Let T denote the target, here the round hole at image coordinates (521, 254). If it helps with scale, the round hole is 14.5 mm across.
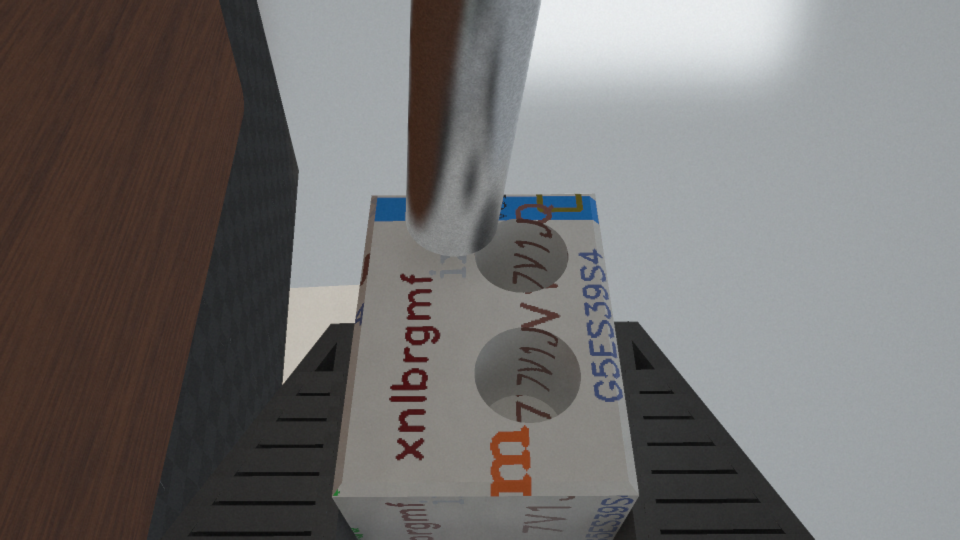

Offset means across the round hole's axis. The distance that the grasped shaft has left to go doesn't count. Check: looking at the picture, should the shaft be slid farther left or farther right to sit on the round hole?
Farther right

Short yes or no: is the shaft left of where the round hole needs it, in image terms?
Yes

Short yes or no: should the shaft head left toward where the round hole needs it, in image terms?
No

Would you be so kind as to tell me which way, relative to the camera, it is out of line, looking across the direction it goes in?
Away from the camera

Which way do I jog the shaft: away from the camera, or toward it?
toward

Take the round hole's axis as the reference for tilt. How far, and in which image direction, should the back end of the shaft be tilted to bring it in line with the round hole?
7° to the left

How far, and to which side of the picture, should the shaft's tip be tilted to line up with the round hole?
7° to the right
